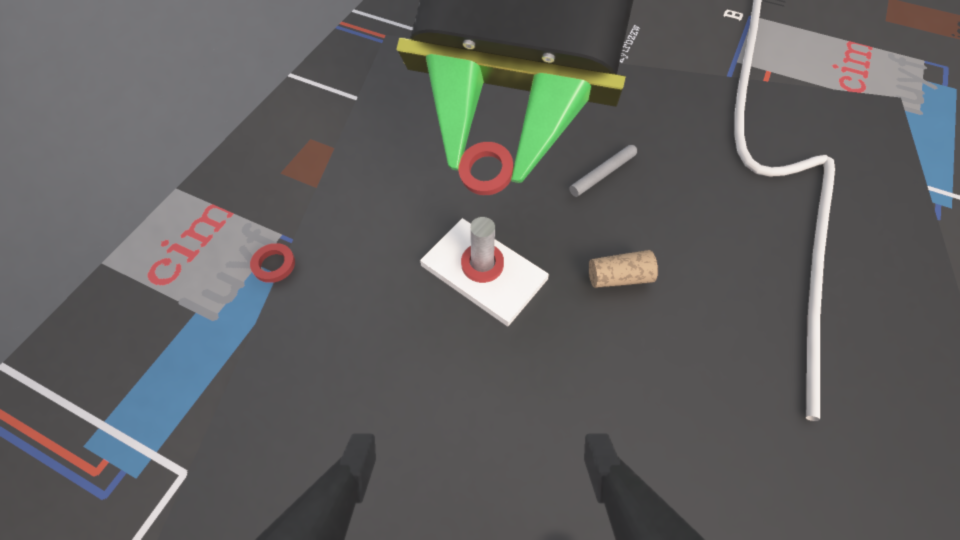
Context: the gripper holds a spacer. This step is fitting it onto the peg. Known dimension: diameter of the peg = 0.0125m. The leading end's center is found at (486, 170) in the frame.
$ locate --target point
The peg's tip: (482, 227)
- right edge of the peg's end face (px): (495, 227)
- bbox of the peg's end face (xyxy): [470, 217, 495, 237]
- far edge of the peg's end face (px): (482, 217)
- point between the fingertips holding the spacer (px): (484, 175)
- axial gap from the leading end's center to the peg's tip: 39 mm
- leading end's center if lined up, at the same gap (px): (482, 174)
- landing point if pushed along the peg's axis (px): (486, 223)

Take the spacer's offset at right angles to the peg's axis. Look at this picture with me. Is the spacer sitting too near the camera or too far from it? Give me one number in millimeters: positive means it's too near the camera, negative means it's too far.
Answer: -2 mm

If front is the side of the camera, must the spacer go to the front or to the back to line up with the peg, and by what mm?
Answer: To the front, 2 mm.

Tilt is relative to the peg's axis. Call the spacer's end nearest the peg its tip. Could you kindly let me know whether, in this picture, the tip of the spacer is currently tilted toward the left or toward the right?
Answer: The tip is tilted toward the right.

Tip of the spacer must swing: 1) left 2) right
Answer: 1

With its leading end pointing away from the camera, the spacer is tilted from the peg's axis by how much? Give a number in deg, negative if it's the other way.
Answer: 13.3
